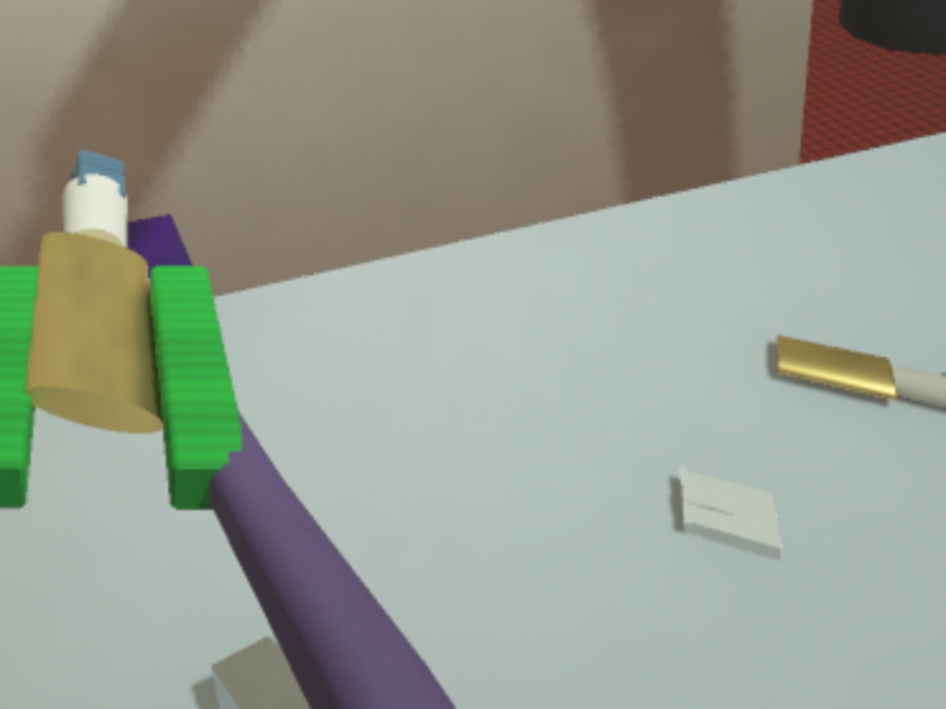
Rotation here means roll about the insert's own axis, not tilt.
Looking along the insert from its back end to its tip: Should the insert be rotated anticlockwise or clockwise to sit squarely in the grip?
Anticlockwise
